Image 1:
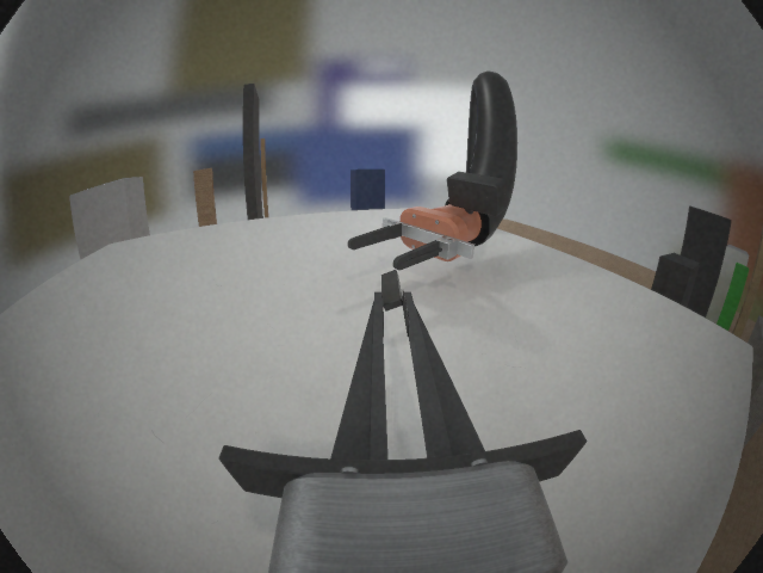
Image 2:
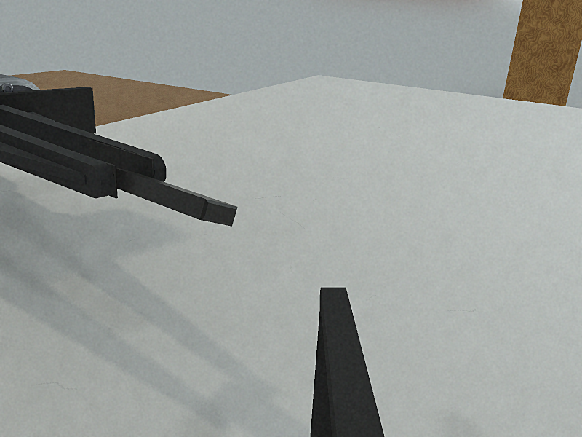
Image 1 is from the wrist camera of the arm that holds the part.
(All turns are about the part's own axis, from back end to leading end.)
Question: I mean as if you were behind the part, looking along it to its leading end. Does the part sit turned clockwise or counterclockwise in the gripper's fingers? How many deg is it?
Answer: 22° counterclockwise

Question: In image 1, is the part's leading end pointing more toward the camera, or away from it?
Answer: away

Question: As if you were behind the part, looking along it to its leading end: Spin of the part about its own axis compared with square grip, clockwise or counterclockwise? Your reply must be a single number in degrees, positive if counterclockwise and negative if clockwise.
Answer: 22

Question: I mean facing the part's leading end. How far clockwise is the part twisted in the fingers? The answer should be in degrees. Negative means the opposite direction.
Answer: 22
